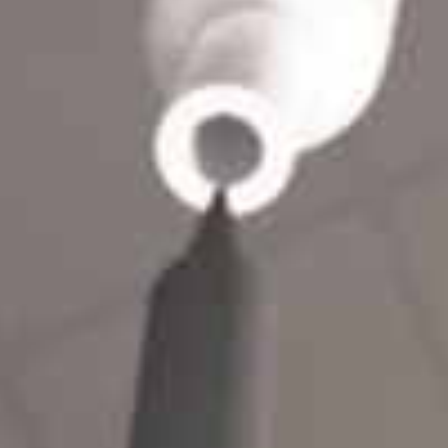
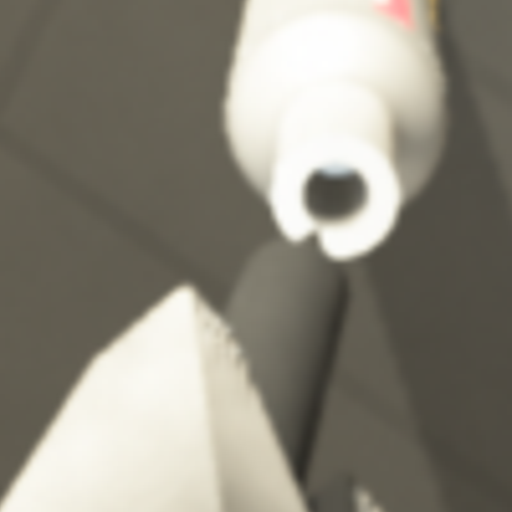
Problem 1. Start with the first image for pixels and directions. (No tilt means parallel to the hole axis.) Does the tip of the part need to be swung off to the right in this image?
Yes.
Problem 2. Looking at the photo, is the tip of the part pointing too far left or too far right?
It's pointing too far left.
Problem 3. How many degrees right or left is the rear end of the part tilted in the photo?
5° right.
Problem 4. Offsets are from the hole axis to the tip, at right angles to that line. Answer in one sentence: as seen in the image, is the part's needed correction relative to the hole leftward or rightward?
Its needed correction is leftward.
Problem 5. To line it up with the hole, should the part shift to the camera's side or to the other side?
the other side
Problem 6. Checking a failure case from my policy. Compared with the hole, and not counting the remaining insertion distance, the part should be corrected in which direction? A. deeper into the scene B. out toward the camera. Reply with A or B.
A
